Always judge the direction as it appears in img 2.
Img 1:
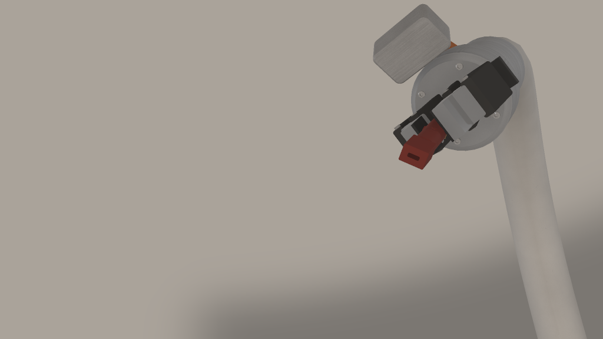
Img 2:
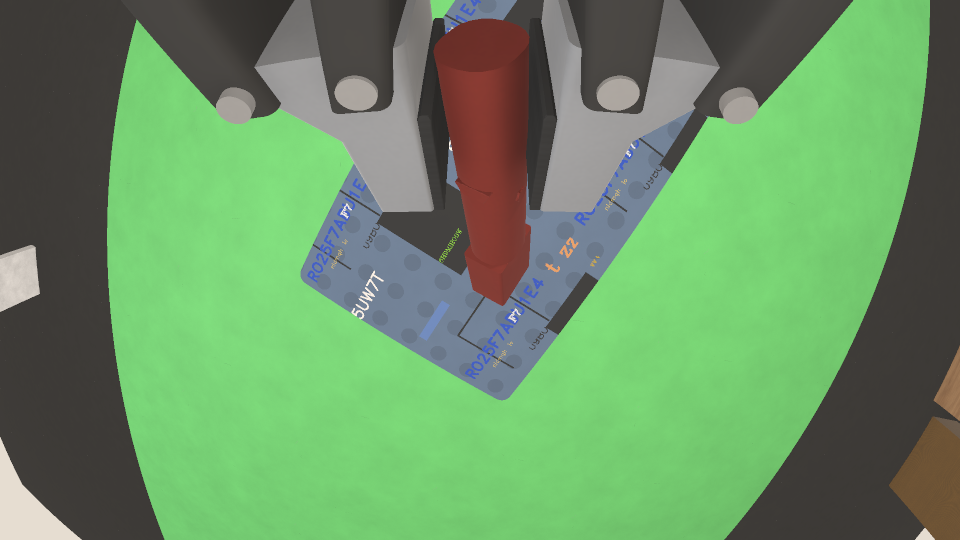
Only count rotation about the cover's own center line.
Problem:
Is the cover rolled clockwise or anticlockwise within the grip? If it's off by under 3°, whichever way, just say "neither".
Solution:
Clockwise

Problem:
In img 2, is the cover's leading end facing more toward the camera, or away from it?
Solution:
Away
